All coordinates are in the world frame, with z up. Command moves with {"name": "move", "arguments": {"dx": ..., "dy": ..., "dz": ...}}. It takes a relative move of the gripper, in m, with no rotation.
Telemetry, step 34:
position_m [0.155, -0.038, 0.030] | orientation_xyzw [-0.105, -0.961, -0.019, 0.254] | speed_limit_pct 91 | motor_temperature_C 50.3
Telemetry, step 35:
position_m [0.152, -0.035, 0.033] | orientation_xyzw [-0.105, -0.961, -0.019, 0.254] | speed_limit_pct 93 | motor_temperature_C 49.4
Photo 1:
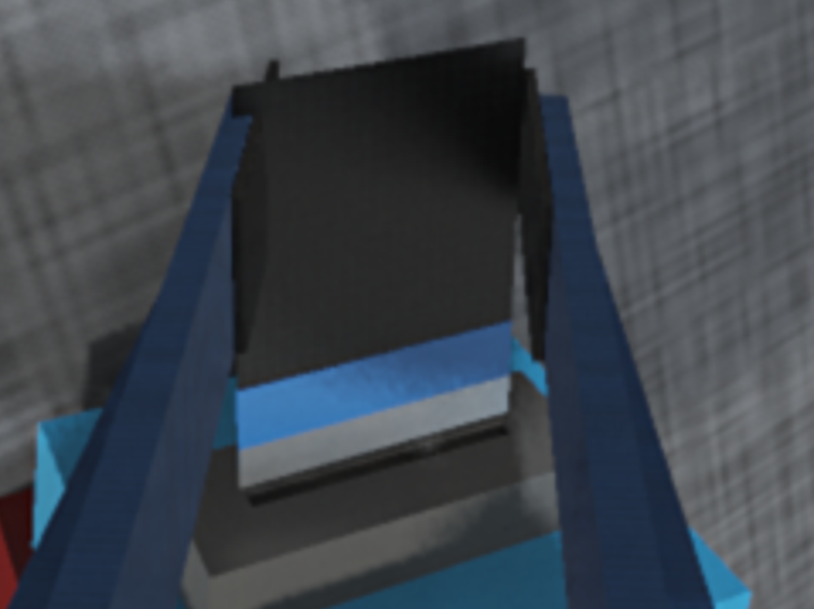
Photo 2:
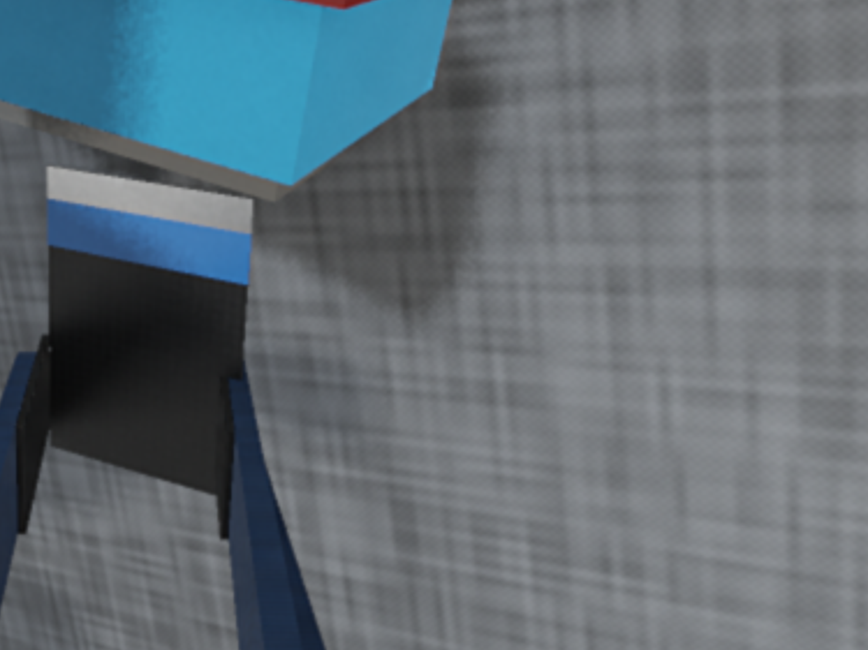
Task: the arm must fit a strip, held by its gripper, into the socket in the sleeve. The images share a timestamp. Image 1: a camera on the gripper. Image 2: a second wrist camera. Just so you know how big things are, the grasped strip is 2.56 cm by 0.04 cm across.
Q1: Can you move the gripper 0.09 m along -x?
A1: {"name": "move", "arguments": {"dx": -0.090, "dy": 0.000, "dz": 0.000}}
